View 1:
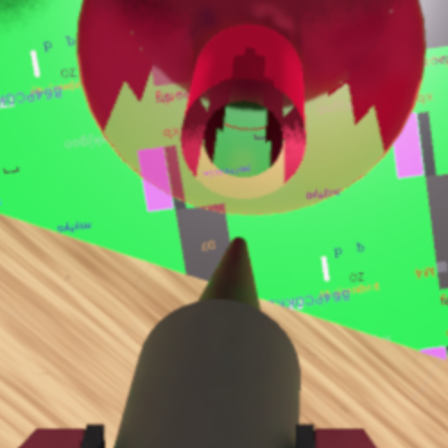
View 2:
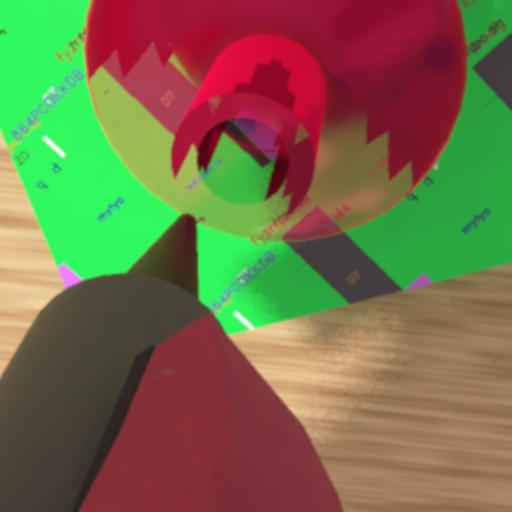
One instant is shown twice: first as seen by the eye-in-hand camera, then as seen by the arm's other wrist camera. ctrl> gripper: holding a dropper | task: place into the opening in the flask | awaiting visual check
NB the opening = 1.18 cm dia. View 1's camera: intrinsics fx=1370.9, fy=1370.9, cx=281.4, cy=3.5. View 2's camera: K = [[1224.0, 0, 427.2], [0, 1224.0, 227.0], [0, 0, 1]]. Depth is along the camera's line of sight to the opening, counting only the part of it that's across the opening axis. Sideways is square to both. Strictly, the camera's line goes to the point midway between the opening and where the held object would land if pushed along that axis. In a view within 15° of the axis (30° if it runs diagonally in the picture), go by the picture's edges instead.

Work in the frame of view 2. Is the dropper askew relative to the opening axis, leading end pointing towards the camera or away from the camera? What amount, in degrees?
Away, 1°
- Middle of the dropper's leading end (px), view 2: (186, 223)
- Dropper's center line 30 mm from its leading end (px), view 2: (138, 349)
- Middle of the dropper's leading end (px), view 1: (238, 244)
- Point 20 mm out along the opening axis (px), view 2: (223, 217)
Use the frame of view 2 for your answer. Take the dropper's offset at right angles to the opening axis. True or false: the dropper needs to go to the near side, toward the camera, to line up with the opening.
False
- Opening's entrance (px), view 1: (243, 139)
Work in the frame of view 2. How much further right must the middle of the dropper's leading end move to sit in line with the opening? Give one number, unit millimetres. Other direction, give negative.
3.5
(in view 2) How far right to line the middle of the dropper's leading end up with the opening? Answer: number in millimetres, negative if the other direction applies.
3.5
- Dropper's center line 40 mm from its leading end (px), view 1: (214, 406)
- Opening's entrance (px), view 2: (242, 162)
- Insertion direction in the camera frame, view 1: [0.00, -0.22, 0.98]
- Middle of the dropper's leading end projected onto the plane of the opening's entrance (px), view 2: (222, 138)
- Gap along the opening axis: 29.9 mm
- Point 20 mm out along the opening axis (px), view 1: (239, 187)
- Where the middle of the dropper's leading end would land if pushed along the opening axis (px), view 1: (245, 165)
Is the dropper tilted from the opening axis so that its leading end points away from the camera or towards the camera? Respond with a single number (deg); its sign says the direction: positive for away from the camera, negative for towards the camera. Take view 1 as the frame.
0
